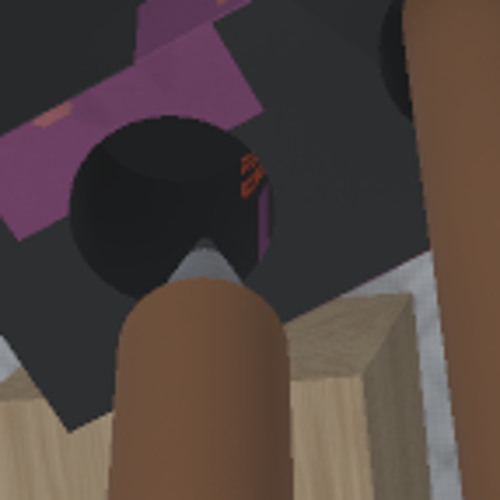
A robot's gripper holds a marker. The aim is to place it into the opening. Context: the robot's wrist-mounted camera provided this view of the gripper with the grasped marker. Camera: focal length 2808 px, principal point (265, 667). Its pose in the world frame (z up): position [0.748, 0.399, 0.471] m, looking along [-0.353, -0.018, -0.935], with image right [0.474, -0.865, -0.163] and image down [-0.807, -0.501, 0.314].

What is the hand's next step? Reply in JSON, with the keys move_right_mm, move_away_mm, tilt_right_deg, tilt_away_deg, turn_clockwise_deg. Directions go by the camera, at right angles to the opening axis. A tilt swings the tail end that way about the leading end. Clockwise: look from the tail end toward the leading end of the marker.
{"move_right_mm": -3.1, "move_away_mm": 2.5, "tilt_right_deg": 0, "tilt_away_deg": 0, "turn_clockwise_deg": 0}
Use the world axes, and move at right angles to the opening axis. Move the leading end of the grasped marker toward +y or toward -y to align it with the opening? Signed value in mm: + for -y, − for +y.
-1.8
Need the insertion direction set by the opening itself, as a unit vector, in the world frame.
[0.16, 0.27, -0.95]
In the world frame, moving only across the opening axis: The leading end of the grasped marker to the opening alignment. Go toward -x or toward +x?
-x
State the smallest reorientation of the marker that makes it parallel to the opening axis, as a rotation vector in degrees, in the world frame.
[0, 0, 0]
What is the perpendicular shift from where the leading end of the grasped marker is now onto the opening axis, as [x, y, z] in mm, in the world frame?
[-3.6, 1.8, -0.1]
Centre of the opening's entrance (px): (171, 212)
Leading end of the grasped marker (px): (205, 245)
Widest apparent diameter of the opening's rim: 206 px
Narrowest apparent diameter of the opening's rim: 188 px
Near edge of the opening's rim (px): (174, 115)
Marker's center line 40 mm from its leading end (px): (200, 480)
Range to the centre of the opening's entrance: 25.6 cm
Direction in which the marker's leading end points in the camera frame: [-0.01, -0.56, 0.83]
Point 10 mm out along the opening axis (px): (169, 261)
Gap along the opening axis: 11.7 mm
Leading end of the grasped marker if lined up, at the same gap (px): (169, 270)
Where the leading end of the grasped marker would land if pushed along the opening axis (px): (206, 188)
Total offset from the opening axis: 4.0 mm
